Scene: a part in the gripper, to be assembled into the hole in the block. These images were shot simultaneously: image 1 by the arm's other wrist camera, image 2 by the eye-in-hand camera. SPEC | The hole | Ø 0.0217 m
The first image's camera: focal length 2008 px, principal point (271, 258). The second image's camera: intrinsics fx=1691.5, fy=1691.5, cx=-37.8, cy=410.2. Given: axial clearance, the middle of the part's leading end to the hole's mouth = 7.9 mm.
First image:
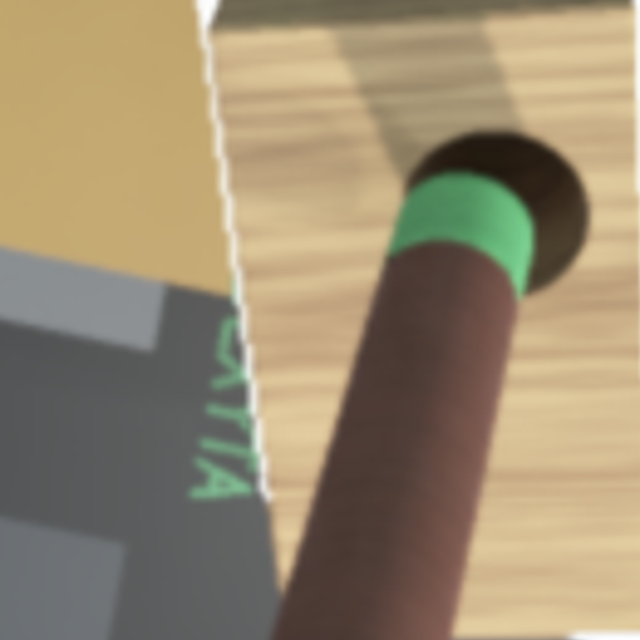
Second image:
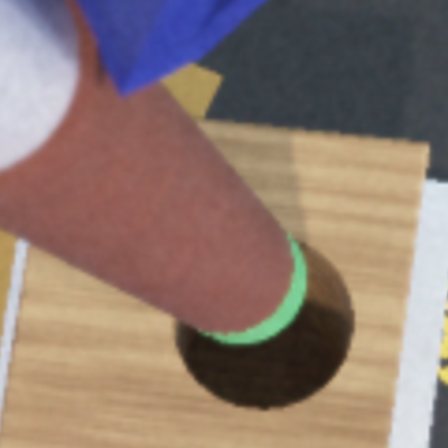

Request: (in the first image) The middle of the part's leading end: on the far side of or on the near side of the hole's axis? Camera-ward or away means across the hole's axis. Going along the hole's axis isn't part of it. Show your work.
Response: Leading end at (465, 227), hole at (493, 217)
Gap along the axis ≈ 7.9 mm
Pushed straight in, it lands at (466, 195)
Its miss has a component of 21.2 px to the near side
Scale that way ≈ 7.94 px/mm
Offset = 21.2 / 7.94 = 2.7 mm
Answer: Near side
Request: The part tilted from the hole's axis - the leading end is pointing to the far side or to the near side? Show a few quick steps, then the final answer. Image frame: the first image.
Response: Leading end at (465, 227)
50 mm back along its center line: (386, 541)
If it were straight, that would be at (454, 487)
The difference has a component of 62.1 px to the far side
At about 9.31 px/mm, that's 62.1 / 9.31 = 6.7 mm
Its rear end leans asin(6.7 / 50) = 8° that way, so its leading end points to the near side
Answer: Near side
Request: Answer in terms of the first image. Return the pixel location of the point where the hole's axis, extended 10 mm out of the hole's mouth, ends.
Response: (493, 258)
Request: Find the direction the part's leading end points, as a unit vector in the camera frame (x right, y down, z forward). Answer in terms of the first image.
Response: [0.22, -0.58, 0.79]
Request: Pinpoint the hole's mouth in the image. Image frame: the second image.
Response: (262, 321)
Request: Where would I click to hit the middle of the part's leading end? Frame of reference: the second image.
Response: (242, 280)
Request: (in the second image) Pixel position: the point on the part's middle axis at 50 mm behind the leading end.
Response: (162, 217)
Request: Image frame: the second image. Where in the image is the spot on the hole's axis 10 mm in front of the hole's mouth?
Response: (264, 304)
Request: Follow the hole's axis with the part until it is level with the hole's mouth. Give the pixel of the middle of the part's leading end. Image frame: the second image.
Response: (242, 294)
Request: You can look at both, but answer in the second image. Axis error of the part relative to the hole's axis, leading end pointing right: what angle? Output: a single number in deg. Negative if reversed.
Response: 9
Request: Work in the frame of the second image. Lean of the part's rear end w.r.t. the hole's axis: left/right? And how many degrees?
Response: Left, 9°
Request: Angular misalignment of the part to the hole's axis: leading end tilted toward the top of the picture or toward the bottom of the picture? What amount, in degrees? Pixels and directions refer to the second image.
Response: Up, 6°
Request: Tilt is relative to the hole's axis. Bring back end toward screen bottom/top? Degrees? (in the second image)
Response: Toward screen top, 6°
